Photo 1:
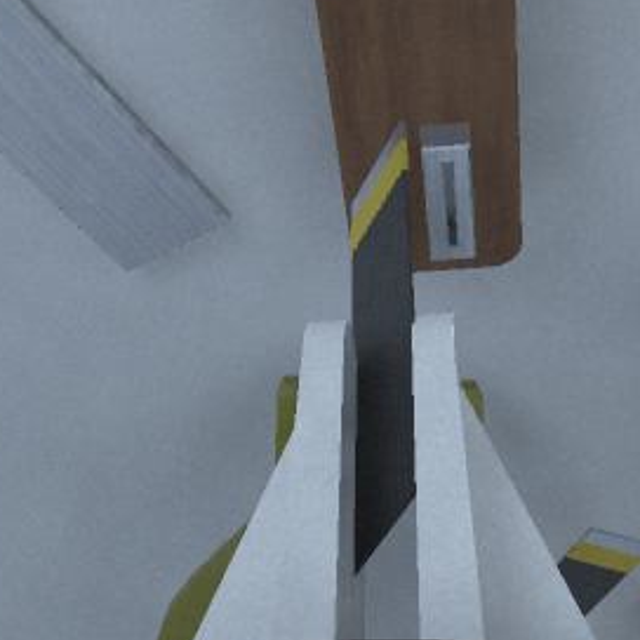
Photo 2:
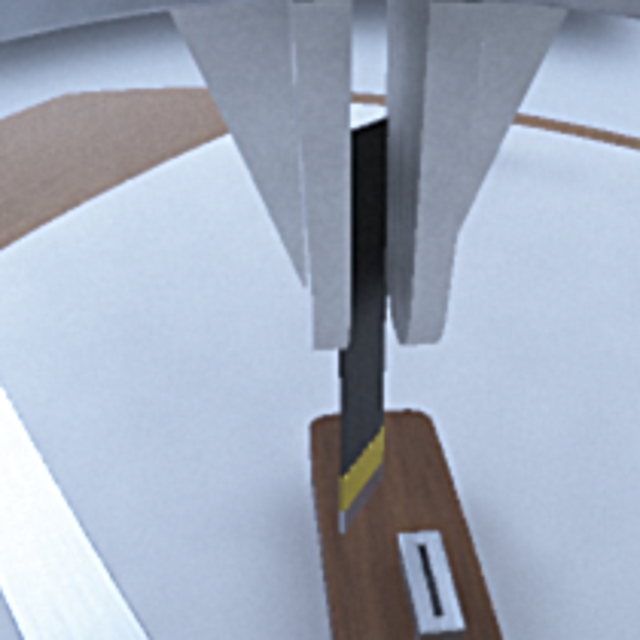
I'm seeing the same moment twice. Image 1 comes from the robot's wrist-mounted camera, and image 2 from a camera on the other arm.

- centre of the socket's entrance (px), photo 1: [450, 206]
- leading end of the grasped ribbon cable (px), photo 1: [377, 164]
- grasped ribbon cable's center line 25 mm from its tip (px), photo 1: [381, 297]
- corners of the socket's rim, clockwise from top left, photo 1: [442, 164], [451, 163], [457, 246], [449, 247]
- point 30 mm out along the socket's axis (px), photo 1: [463, 374]
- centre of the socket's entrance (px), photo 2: [430, 577]
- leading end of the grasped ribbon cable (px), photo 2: [361, 504]
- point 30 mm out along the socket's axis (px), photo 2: [446, 408]
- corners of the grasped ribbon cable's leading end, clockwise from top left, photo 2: [377, 479], [382, 480], [344, 533], [339, 532]
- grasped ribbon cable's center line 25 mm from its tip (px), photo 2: [363, 359]
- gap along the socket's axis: 5 mm
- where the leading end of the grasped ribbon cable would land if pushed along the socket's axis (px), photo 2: [361, 527]
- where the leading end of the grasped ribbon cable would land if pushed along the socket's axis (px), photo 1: [377, 141]
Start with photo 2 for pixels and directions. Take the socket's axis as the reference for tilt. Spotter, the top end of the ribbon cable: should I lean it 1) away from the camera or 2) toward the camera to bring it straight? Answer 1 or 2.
2
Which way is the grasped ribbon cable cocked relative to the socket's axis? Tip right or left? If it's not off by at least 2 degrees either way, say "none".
none
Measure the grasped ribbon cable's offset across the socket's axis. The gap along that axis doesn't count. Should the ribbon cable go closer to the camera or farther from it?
Closer
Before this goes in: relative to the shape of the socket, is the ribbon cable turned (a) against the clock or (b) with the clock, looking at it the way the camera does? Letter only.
b
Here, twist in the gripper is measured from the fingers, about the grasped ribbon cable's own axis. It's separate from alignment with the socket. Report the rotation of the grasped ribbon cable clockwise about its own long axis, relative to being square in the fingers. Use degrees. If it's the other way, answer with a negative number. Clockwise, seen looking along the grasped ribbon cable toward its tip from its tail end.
31
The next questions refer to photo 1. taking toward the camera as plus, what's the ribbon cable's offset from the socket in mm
+12 mm
